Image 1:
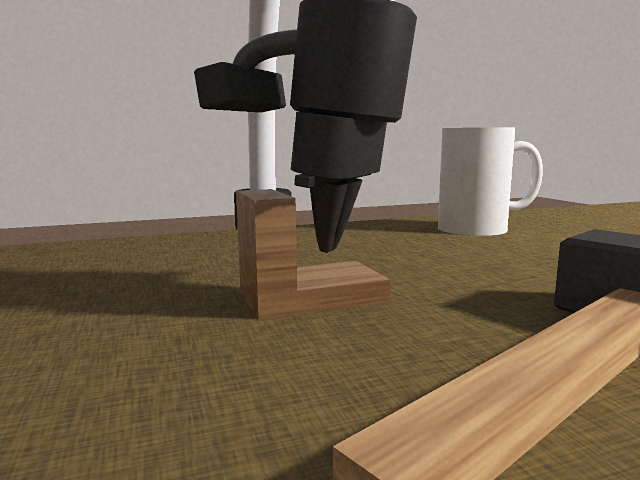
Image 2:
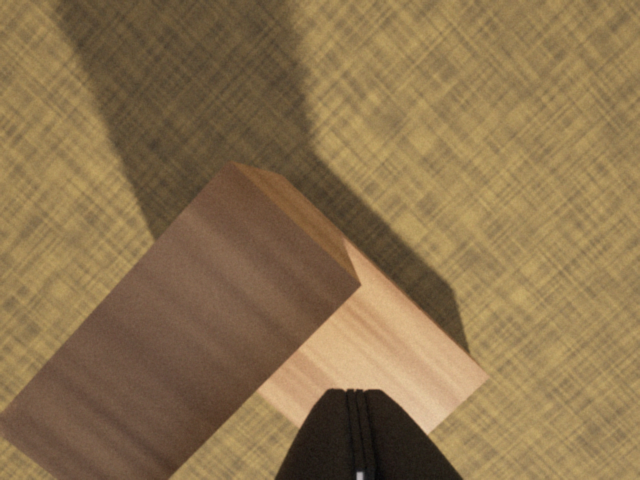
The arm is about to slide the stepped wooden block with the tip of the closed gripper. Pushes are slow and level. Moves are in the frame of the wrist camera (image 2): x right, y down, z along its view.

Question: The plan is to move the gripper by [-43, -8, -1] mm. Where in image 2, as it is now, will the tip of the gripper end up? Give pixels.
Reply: [182, 368]

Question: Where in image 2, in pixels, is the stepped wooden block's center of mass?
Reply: [281, 317]

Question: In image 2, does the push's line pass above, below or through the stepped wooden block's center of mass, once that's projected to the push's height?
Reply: Below it

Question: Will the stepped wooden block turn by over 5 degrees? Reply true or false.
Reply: true
